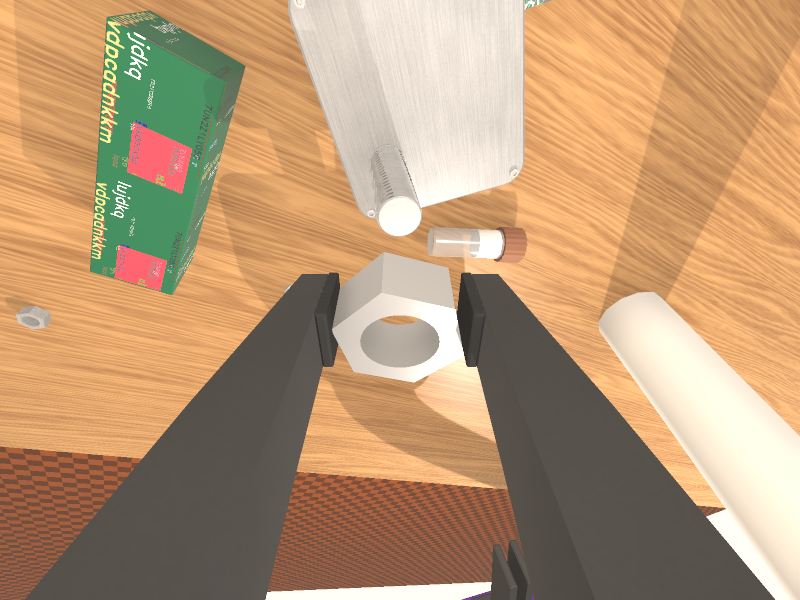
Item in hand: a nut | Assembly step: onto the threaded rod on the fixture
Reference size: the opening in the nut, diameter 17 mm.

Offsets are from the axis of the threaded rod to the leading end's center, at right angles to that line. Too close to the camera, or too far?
Too close.

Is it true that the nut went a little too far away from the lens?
No

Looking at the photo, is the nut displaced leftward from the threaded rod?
Yes

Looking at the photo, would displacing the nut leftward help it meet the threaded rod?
No

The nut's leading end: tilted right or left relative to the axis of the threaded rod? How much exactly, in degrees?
right, 6.4°
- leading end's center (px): [399, 300]
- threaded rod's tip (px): [399, 217]
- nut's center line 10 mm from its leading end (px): [399, 331]
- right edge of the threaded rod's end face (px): [420, 213]
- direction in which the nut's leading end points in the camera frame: [0.00, -0.67, 0.74]
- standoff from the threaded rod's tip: 44.6 mm
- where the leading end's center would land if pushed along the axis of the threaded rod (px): [385, 211]
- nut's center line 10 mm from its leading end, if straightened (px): [405, 330]
